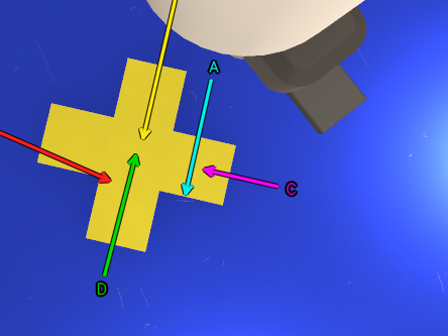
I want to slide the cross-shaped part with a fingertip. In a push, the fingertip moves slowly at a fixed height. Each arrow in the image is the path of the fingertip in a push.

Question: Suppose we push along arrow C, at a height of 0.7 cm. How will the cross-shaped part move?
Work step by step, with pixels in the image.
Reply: The push goes from [277, 186] to [204, 169].
In the image, it goes mostly left.
The center of mass is at [137, 153].
The push's line passes through the center of mass.
Pushing left, through the center of mass, slides it with almost no turn.
Answer: It slides along with almost no turn.
